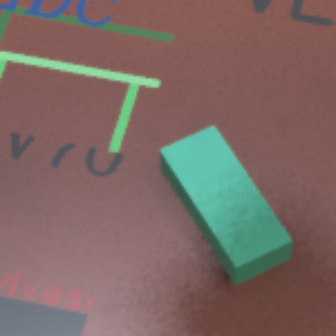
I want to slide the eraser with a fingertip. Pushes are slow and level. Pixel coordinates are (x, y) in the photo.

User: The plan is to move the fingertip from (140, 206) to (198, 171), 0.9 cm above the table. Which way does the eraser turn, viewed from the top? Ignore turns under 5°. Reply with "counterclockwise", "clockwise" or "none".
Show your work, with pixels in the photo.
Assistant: In the photo, it goes mostly right.
The center of mass is at (224, 203).
The push's line passes above the center of mass.
Pushing right, above the center of mass, turns it clockwise.
Answer: clockwise
